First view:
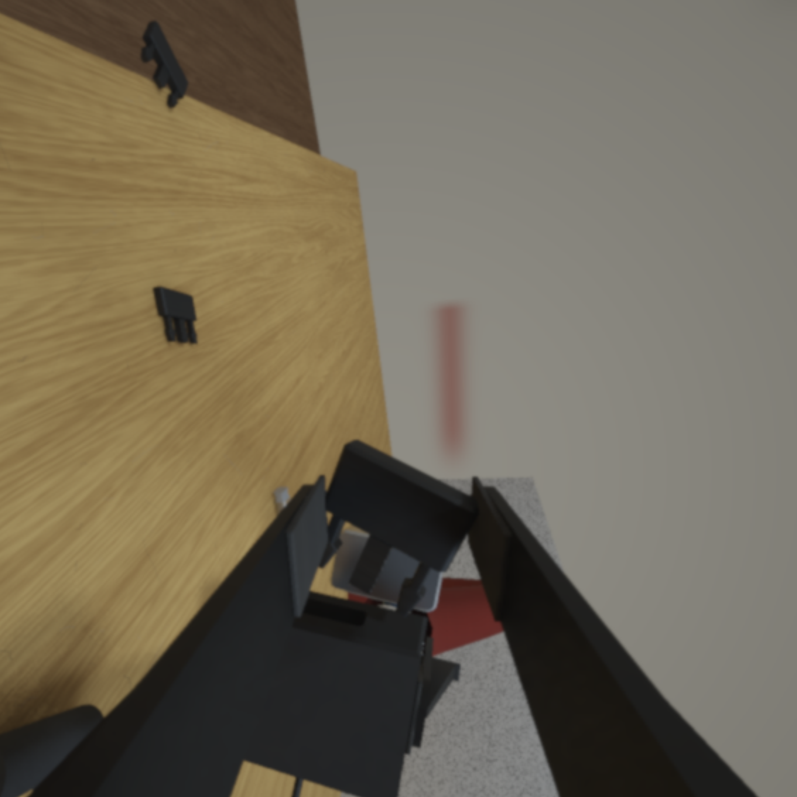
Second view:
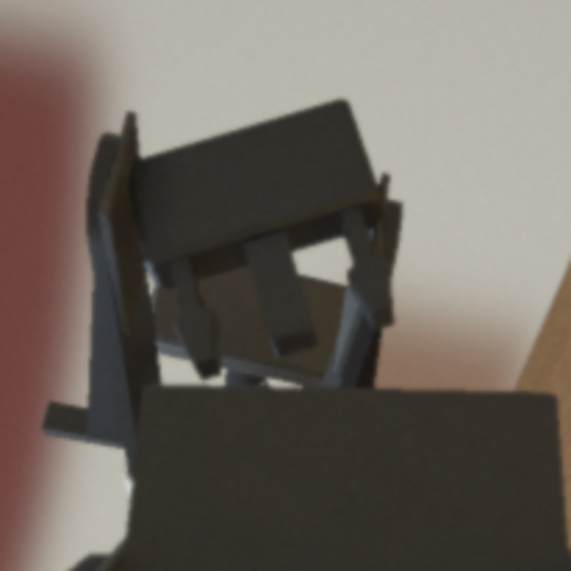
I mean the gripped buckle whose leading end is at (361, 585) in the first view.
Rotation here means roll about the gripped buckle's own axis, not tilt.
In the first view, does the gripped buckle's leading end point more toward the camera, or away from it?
away
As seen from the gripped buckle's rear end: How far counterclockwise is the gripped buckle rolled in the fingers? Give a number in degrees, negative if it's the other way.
-17
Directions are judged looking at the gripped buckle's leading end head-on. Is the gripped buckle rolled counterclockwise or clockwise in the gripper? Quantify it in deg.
counterclockwise, 17°
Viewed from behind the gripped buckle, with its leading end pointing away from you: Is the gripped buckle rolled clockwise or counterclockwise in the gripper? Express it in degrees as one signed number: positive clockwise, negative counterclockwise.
17
